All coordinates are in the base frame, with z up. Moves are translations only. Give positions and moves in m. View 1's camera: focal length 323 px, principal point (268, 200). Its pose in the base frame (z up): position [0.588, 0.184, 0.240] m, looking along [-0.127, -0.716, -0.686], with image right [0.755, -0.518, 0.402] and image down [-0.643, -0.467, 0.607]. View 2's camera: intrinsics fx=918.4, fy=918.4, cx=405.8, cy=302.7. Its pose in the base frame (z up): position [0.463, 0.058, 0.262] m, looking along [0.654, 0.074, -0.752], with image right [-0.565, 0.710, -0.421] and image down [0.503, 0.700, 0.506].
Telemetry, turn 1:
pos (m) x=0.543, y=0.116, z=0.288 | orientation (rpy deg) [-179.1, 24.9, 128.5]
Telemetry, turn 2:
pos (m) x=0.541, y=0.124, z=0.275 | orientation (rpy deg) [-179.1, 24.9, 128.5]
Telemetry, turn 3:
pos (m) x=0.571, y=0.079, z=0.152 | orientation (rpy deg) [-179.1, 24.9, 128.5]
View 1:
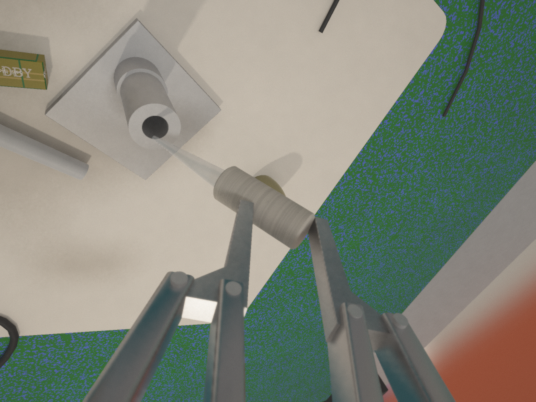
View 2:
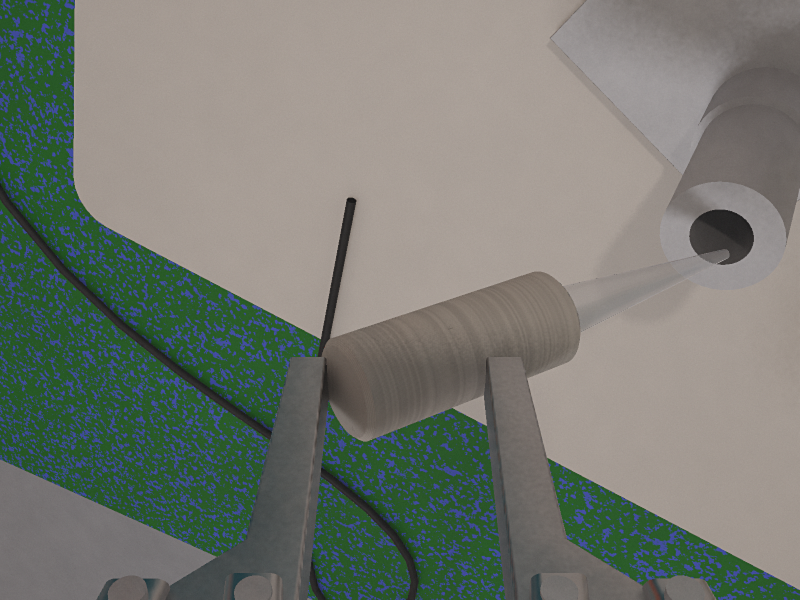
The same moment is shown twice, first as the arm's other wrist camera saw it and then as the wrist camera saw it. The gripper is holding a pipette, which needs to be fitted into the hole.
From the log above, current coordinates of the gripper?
x=0.571, y=0.079, z=0.152
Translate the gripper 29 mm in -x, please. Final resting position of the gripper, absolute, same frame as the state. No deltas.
x=0.542, y=0.079, z=0.152
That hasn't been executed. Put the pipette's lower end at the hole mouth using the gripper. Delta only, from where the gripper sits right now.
x=0.002, y=-0.001, z=-0.009
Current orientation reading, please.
[-179.1, 24.9, 128.5]
